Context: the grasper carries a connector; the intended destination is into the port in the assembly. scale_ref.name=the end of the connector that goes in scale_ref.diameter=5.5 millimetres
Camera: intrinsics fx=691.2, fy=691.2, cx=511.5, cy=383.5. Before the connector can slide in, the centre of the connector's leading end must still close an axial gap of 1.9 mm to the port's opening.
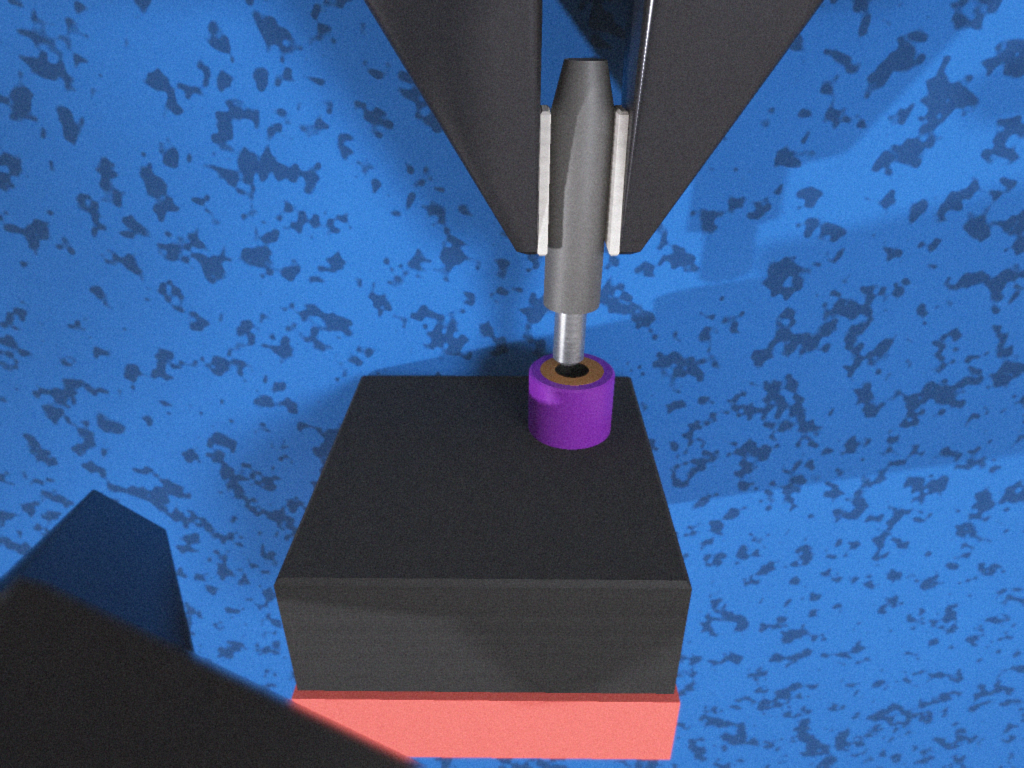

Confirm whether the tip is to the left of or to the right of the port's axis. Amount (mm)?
1 mm left
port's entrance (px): x=571, y=369
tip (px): x=568, y=360
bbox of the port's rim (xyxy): [554, 362, 589, 378]
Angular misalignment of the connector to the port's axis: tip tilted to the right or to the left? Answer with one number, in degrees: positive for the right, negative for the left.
-0.8
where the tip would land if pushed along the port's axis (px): x=567, y=370
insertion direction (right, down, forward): [0.00, 0.87, 0.49]
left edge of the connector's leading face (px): x=557, y=360
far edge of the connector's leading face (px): x=568, y=355
